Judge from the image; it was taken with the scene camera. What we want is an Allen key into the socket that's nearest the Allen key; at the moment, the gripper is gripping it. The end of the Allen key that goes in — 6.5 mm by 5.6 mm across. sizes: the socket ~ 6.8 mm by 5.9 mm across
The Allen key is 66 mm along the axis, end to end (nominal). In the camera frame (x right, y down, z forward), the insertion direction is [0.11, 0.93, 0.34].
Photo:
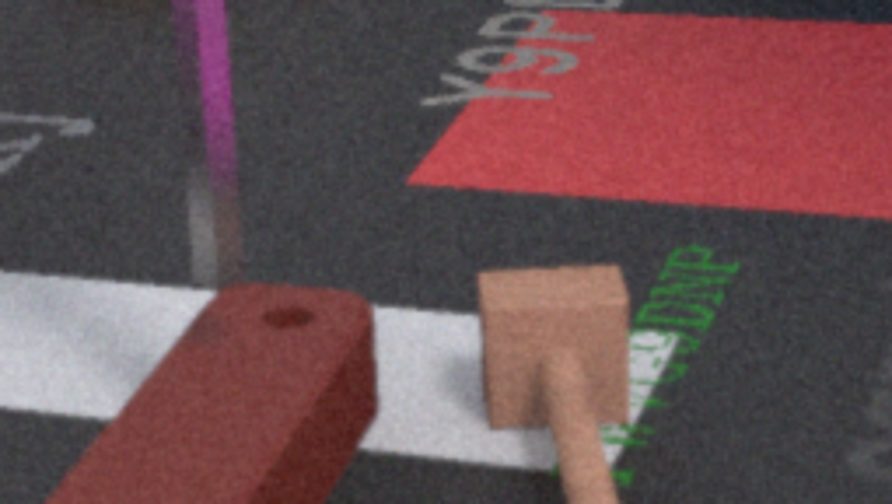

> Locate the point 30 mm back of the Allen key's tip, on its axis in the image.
(202, 31)
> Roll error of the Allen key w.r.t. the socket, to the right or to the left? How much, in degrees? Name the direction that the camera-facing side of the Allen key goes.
Can't tell exactly from this view: probably between 10° right and 39° right. I'd look again from closer, or from another side.
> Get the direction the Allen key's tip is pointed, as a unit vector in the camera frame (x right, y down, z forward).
[0.12, 0.93, 0.36]
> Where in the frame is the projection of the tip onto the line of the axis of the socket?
(283, 239)
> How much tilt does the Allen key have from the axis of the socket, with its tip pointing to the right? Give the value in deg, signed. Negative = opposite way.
0
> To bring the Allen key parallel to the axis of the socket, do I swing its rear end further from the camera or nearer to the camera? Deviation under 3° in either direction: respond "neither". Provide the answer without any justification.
neither
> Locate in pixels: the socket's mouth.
(288, 317)
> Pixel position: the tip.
(220, 279)
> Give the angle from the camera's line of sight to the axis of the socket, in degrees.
66°
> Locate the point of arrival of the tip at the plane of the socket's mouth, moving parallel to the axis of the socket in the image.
(226, 359)
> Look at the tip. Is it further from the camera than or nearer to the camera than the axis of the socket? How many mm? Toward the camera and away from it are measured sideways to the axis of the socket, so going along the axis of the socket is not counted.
nearer, 10.9 mm
